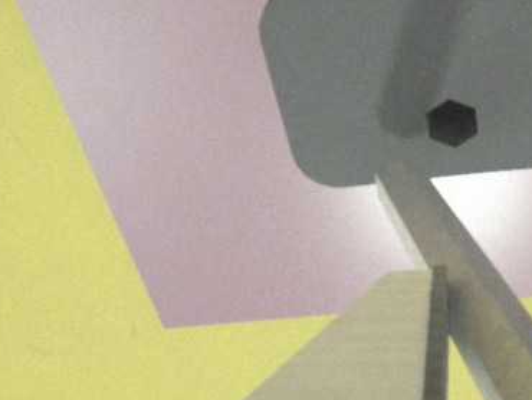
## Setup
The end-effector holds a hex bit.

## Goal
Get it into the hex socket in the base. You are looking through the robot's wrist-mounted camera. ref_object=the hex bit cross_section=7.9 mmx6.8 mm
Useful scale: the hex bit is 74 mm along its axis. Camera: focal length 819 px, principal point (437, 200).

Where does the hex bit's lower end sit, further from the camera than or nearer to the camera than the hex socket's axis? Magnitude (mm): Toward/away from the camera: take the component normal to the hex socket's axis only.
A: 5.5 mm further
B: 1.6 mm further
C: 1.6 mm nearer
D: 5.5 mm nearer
A

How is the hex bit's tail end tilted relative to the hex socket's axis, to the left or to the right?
Right

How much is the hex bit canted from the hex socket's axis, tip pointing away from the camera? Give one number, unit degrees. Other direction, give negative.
15.3

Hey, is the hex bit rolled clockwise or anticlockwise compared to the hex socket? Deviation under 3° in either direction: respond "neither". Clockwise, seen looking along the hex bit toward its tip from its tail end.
Clockwise

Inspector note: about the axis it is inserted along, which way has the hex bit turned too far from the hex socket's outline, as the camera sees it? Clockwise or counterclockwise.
clockwise
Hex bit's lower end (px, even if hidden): (398, 180)
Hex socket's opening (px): (452, 123)
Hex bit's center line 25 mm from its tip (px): (441, 249)
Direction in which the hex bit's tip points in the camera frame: [-0.25, -0.35, 0.90]

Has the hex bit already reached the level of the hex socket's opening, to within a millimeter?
No
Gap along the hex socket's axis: 7.8 mm
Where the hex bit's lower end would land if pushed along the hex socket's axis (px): (401, 152)
